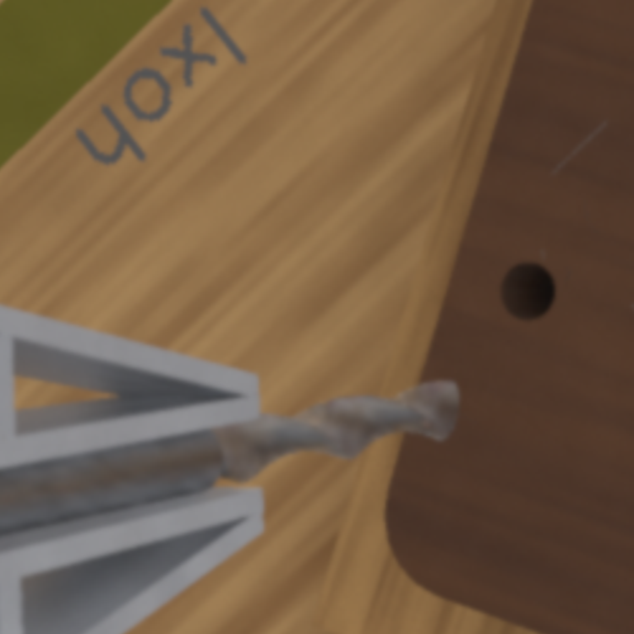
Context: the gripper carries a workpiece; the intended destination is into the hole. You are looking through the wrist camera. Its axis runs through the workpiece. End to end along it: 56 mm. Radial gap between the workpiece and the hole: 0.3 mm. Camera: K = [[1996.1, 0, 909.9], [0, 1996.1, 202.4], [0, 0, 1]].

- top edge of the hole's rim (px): (527, 261)

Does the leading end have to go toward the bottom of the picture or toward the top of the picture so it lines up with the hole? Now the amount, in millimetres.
10.5 mm up

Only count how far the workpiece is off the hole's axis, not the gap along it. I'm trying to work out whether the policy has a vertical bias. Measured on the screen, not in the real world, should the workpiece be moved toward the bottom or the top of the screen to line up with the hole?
Top
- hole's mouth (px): (527, 291)

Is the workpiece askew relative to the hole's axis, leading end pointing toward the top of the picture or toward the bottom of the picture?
up

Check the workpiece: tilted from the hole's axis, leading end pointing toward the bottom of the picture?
no
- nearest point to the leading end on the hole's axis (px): (426, 286)
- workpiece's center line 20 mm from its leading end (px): (298, 437)
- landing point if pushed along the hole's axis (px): (547, 400)

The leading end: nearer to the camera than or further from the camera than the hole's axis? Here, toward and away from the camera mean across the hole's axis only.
nearer

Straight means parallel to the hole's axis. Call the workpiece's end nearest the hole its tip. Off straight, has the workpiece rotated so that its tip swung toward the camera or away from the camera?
Toward the camera

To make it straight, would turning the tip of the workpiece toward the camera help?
No
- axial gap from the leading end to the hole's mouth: 21.9 mm
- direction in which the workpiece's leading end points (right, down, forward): [0.35, -0.01, 0.94]
